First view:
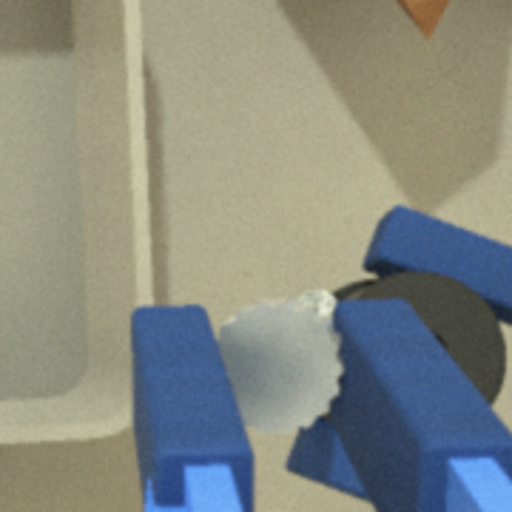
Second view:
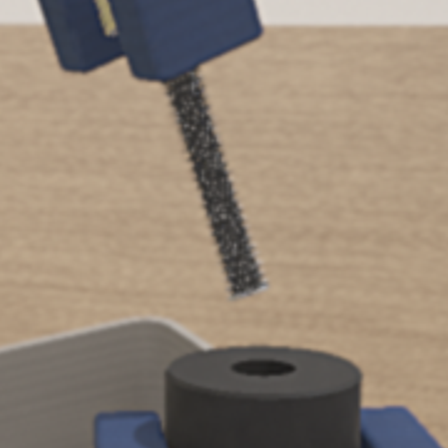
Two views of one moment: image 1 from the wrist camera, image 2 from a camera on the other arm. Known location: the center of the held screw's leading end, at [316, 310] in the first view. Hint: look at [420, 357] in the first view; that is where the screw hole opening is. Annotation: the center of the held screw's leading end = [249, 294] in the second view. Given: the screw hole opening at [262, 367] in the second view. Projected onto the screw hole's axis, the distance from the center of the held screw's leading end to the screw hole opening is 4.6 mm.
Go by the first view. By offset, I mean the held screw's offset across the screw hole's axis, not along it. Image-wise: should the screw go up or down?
Down

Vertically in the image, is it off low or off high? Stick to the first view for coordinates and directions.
High

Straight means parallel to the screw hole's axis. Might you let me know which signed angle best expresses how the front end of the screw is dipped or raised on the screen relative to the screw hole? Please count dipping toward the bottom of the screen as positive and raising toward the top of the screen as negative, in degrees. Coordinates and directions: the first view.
-13°

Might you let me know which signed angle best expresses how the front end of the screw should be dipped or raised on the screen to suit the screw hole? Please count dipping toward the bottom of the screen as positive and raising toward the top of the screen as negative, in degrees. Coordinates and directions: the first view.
+13°

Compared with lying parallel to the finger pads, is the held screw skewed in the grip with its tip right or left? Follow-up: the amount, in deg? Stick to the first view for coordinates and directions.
Right, 15 deg

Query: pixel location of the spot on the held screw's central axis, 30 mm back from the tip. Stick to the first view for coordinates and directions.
[280, 360]

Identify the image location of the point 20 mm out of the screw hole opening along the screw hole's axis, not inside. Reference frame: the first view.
[463, 347]

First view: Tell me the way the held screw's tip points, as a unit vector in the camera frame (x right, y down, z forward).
[0.27, -0.19, 0.95]

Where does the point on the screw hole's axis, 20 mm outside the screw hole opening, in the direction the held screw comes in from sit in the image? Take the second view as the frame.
[268, 162]

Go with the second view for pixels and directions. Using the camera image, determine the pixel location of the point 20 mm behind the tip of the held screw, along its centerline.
[192, 112]

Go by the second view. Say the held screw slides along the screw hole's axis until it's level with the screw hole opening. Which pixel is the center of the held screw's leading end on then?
[248, 336]

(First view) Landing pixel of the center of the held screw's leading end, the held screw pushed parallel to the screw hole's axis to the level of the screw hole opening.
[310, 314]
